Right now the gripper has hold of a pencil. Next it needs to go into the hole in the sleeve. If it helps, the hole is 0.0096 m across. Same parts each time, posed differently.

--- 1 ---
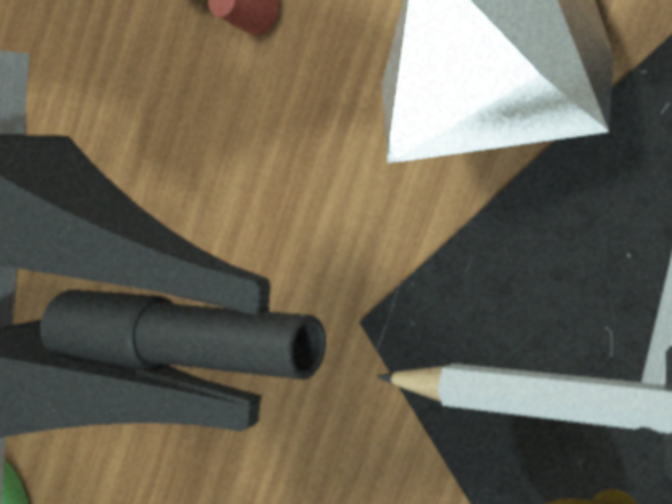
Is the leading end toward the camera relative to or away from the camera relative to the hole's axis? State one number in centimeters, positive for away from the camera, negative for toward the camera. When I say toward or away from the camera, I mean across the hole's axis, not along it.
-1.3
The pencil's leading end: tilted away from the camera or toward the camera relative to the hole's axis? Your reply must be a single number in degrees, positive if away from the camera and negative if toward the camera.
2
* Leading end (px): [378, 376]
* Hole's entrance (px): [308, 347]
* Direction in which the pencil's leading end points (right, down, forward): [-0.91, -0.01, 0.42]
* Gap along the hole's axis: 2.5 cm

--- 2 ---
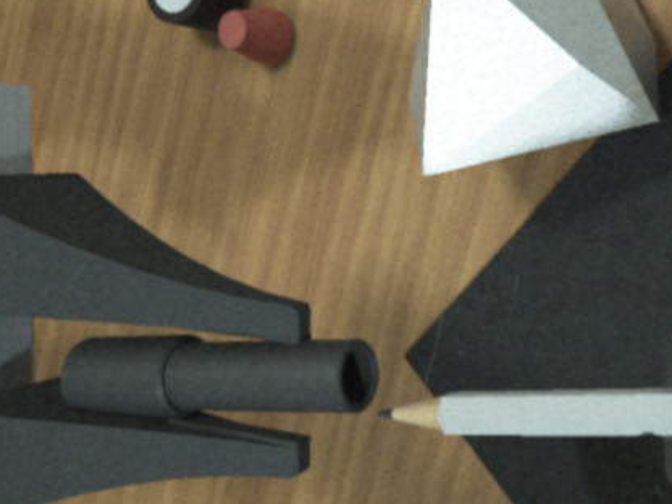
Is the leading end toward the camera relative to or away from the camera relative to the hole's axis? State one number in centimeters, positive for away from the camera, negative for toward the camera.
0.2
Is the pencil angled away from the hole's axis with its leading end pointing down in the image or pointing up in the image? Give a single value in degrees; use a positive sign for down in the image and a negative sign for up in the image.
1
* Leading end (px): [378, 413]
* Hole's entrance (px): [359, 375]
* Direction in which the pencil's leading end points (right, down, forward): [-0.91, 0.10, 0.41]
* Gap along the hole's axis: 0.3 cm

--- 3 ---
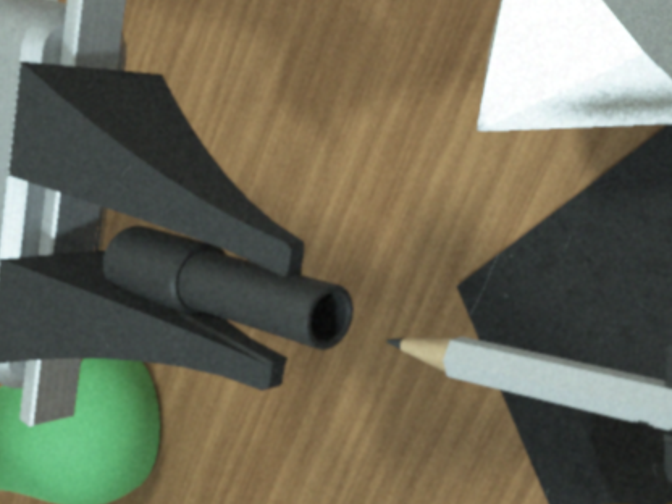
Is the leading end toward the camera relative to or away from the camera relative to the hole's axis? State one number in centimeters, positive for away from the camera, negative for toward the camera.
-0.5
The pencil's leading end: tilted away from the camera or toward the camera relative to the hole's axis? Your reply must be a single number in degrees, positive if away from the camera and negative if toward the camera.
-6
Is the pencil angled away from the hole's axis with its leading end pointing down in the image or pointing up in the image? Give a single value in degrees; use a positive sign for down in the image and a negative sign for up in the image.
3
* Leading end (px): [387, 340]
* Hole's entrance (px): [330, 317]
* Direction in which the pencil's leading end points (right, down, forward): [-0.88, -0.12, 0.46]
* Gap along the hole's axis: 1.9 cm

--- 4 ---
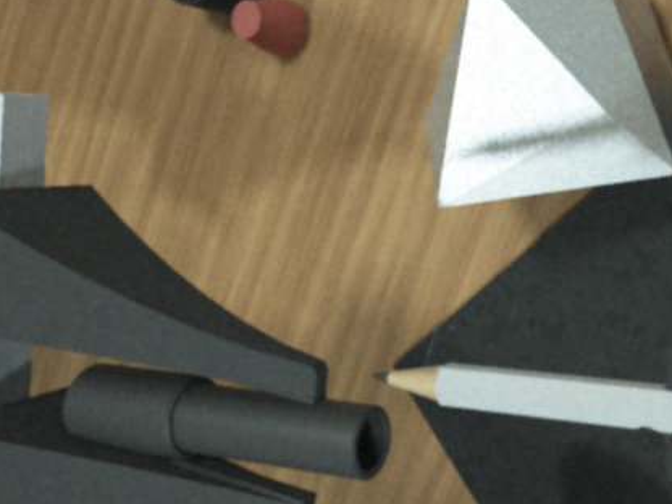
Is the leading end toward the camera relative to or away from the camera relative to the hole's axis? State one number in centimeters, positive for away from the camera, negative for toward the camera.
-0.4
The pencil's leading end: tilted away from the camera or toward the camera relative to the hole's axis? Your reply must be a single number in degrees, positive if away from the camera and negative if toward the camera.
0
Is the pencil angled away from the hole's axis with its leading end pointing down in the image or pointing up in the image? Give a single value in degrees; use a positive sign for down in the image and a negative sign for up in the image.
0
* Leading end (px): [373, 375]
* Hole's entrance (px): [373, 442]
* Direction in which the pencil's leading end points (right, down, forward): [-0.92, -0.02, 0.39]
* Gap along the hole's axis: 0.0 cm
